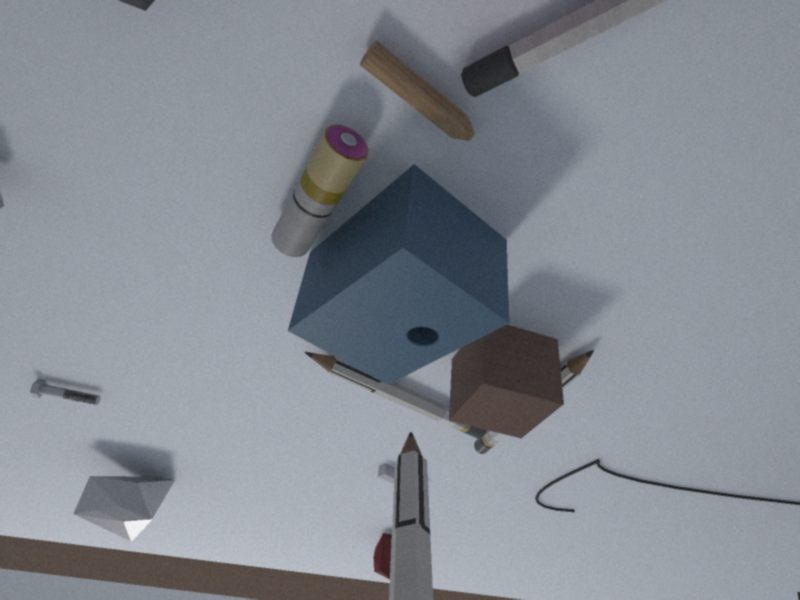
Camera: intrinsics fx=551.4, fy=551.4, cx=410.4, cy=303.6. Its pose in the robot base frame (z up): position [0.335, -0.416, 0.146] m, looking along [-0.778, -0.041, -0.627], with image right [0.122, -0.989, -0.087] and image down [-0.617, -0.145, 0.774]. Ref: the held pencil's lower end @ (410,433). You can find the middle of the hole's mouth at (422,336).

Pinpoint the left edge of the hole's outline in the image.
(407,335)

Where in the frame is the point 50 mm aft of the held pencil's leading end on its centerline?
(410,571)

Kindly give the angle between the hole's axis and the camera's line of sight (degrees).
54°

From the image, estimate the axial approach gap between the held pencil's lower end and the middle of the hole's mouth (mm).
36 mm

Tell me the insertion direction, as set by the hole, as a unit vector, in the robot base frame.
[0.00, 0.00, -1.00]

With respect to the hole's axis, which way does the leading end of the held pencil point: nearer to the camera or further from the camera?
Further

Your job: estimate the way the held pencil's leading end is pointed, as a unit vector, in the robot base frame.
[-0.51, 0.01, -0.86]

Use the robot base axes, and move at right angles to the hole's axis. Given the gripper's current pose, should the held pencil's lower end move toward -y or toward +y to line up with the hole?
-y

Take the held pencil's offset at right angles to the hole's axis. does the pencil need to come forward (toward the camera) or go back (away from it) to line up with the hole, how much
back, 1 mm

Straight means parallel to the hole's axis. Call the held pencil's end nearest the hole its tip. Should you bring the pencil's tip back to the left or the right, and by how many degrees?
The right, 3°

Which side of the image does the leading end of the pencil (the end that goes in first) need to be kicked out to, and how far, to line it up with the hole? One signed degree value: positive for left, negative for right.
-3°

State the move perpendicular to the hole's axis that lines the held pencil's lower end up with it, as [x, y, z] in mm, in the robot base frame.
[-1.4, -1.1, 0.0]

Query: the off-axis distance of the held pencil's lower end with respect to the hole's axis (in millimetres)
2 mm
